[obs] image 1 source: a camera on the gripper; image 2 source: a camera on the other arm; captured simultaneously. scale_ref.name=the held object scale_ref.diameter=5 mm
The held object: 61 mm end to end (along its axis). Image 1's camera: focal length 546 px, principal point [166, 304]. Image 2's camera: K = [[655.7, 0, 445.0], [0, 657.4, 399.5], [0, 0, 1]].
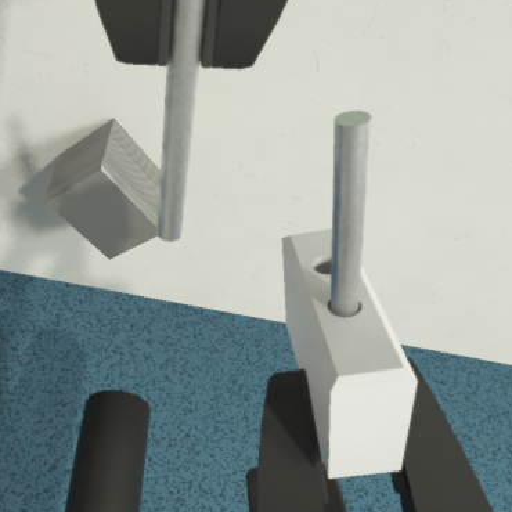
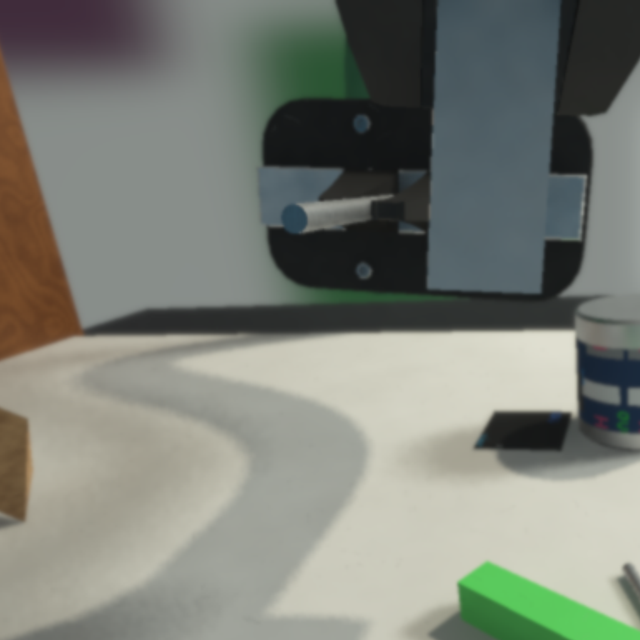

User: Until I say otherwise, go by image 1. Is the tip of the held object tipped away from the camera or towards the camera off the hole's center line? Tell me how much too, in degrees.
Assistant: 6.9 degrees away
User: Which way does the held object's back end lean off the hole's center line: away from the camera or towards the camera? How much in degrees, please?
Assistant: 6.9 degrees towards
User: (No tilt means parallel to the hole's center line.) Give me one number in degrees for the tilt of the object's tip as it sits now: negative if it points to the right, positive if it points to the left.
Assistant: +14.1°
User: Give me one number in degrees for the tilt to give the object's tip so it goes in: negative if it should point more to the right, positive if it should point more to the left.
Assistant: -14.1°
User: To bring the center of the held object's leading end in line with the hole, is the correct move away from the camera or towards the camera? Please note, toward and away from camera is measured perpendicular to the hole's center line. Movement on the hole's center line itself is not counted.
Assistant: Towards
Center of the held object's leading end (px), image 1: [169, 233]
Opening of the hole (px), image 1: [327, 264]
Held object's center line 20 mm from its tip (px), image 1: [176, 146]
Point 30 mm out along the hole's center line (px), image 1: [330, 124]
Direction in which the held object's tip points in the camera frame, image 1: [-0.06, 0.66, 0.75]
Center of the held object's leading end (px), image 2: [294, 218]
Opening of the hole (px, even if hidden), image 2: [473, 196]
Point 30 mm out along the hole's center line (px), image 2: [463, 212]
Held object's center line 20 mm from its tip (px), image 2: [335, 213]
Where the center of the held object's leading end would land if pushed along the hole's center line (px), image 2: [280, 213]
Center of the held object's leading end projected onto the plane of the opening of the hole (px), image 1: [178, 276]
